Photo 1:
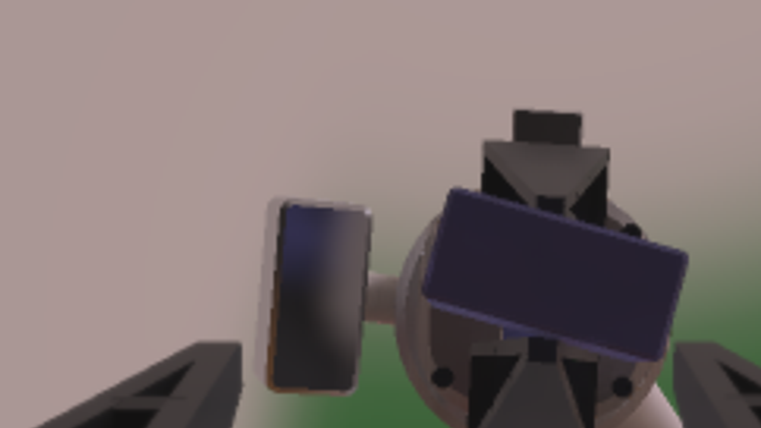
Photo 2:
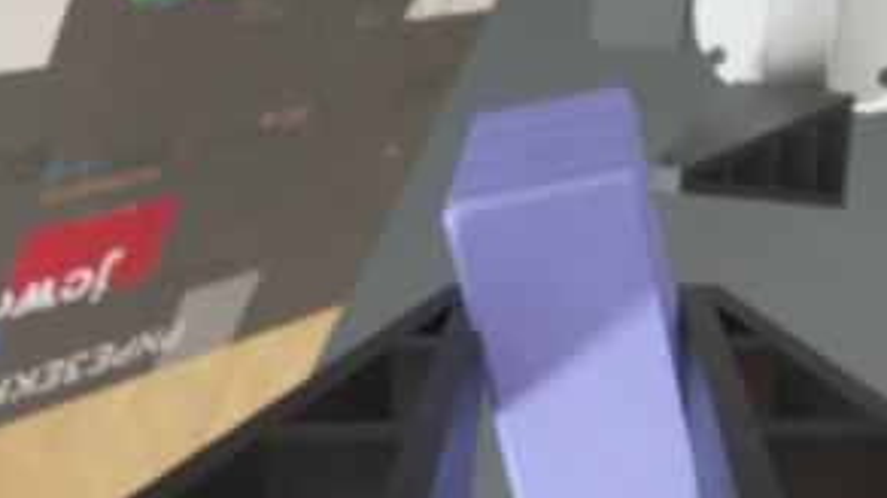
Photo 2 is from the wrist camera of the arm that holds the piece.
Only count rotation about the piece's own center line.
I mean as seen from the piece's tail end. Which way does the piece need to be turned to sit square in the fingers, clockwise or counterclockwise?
clockwise
